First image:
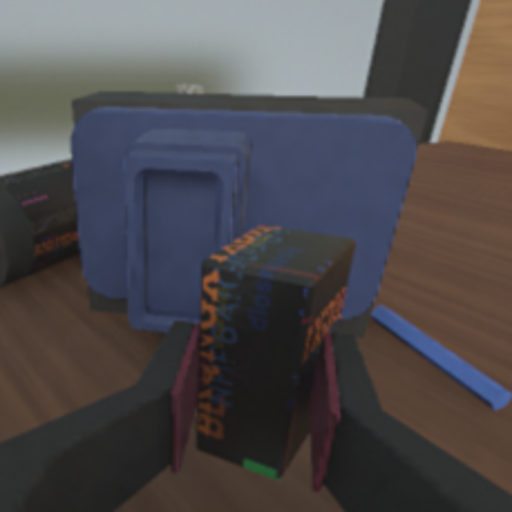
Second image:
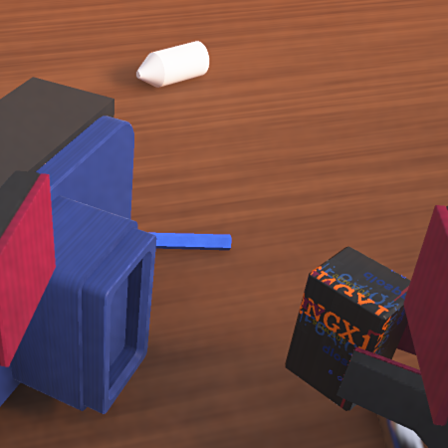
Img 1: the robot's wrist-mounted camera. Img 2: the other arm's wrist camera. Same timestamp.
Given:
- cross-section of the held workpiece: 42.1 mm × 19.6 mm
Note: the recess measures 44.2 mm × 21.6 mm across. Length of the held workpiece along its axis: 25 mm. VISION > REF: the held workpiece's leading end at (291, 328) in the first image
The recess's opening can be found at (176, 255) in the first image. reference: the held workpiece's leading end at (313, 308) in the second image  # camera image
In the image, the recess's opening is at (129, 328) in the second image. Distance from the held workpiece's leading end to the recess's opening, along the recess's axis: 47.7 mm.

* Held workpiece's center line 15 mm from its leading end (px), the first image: (264, 358)
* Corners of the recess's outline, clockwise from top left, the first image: (140, 175), (216, 179), (207, 323), (143, 317)
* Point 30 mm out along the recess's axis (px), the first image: (155, 295)
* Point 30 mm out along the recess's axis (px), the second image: (219, 365)
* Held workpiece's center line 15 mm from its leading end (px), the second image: (354, 334)
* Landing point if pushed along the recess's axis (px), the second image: (176, 260)
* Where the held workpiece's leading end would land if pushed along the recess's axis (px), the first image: (292, 253)
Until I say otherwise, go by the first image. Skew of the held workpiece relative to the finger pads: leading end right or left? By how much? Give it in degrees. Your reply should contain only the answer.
20 degrees right
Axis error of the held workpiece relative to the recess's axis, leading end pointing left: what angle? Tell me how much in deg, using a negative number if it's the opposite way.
-20
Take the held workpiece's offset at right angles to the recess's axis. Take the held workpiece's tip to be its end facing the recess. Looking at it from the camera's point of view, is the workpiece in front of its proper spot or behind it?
front
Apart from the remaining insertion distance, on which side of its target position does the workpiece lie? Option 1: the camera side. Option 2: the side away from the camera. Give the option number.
1
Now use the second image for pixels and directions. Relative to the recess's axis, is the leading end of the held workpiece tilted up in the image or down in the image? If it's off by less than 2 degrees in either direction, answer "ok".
Up
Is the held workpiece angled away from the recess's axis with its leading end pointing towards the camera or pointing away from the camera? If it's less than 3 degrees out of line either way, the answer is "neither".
Away
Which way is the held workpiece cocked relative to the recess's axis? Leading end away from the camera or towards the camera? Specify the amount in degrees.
15 degrees away
